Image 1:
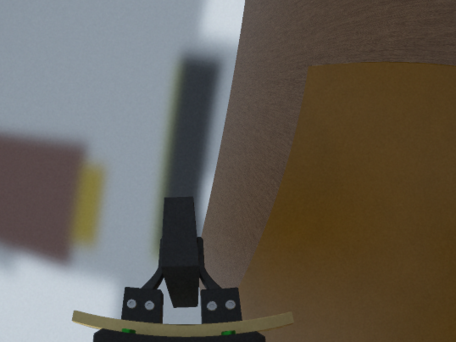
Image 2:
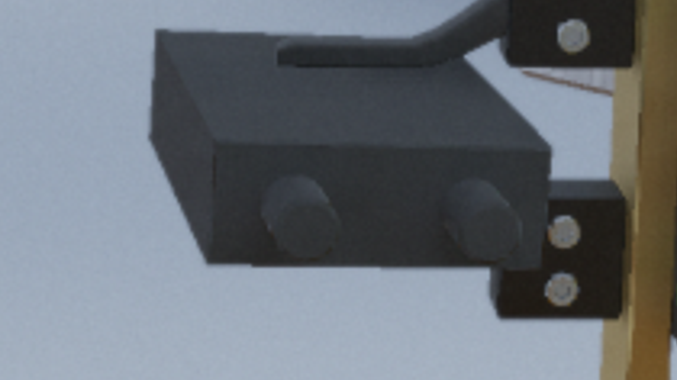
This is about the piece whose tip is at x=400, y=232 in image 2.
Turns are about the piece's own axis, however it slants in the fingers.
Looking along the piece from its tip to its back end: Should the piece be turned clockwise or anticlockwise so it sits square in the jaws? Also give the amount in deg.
Anticlockwise, 3°
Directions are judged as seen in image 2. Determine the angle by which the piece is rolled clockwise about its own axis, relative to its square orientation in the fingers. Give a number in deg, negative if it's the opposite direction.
3
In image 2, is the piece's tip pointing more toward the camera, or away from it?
Toward
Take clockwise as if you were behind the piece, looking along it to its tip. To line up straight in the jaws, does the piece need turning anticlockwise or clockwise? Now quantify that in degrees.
Clockwise, 3°
